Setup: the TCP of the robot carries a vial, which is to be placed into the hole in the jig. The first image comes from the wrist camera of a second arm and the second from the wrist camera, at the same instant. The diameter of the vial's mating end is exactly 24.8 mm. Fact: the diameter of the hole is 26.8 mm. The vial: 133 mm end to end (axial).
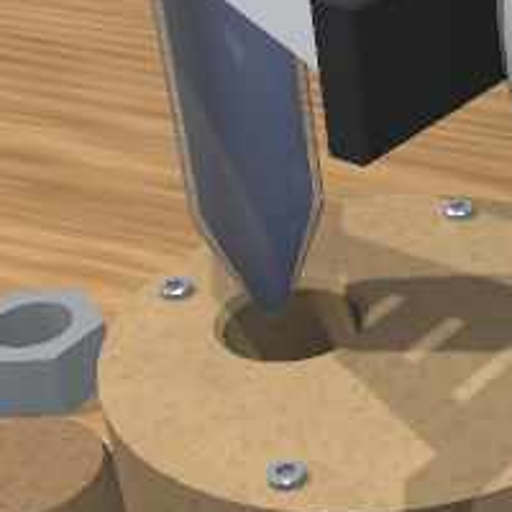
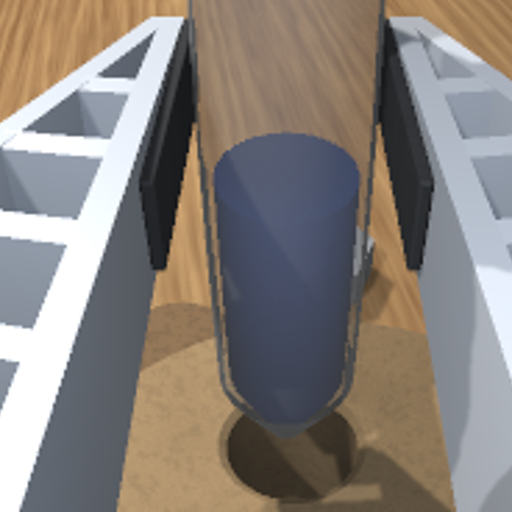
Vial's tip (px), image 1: (273, 308)
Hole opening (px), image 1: (291, 317)
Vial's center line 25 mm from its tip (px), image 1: (255, 194)
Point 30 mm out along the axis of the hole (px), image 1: (271, 180)
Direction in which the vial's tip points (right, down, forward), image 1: [0.04, 0.84, 0.54]
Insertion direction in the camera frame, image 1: [0.04, 0.84, 0.54]
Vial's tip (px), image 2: (286, 426)
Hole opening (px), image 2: (292, 443)
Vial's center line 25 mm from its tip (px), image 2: (286, 364)
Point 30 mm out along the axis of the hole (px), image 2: (293, 369)
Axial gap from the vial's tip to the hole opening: 1.7 mm
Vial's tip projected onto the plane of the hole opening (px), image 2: (286, 430)
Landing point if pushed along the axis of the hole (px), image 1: (274, 315)
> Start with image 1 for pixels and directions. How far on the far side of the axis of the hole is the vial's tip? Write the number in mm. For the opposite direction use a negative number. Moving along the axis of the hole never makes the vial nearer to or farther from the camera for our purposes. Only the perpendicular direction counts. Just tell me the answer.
+1.8
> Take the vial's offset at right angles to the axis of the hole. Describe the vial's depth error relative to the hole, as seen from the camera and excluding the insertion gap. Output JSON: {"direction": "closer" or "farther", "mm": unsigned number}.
{"direction": "farther", "mm": 1.8}
